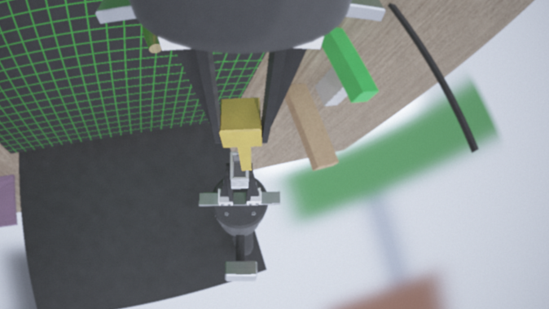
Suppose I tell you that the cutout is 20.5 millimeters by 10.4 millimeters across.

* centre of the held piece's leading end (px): [246, 160]
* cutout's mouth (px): [239, 165]
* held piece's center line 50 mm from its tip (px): [242, 129]
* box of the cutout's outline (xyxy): [233, 154, 245, 176]
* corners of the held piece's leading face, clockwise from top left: [241, 151], [251, 150], [251, 170], [241, 170]
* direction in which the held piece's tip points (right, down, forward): [0.11, 0.47, 0.88]
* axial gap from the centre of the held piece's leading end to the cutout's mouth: 9.0 mm
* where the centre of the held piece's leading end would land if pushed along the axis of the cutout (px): [246, 164]
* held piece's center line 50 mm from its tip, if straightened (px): [247, 132]
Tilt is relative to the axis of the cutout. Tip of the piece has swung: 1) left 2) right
2
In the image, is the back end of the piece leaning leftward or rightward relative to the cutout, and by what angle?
Leftward, 4°
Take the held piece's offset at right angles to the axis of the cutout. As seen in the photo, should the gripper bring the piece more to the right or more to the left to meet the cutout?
It should bring it more to the left.
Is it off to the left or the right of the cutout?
right
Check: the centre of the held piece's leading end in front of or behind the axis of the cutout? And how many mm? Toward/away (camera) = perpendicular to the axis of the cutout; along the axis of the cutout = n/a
behind, 0.8 mm
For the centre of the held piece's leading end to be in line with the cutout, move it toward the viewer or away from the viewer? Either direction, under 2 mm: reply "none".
none
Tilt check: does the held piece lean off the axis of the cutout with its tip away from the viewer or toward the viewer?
toward
